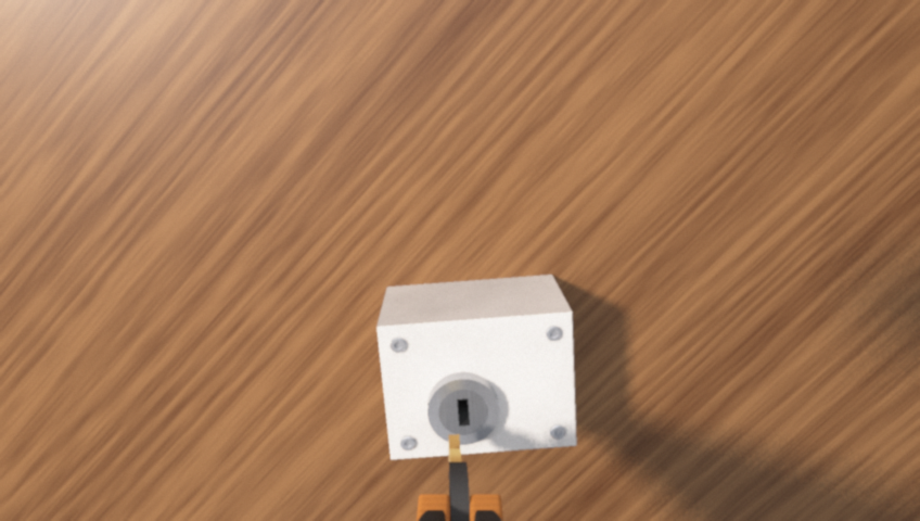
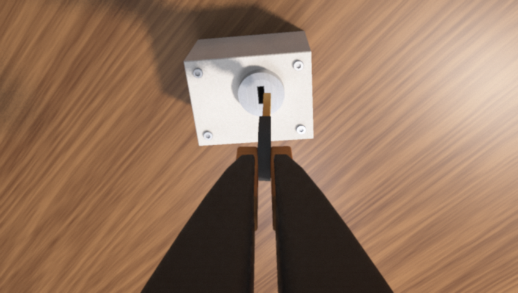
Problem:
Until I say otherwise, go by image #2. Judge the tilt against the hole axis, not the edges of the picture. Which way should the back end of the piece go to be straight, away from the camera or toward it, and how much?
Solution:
Toward the camera, 5 degrees.
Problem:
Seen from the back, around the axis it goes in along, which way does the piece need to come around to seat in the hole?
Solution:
Counterclockwise
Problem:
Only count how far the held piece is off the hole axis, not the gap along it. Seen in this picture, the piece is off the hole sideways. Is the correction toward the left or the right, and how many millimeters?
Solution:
Toward the left, 2.7 mm
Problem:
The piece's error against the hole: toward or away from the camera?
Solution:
Toward
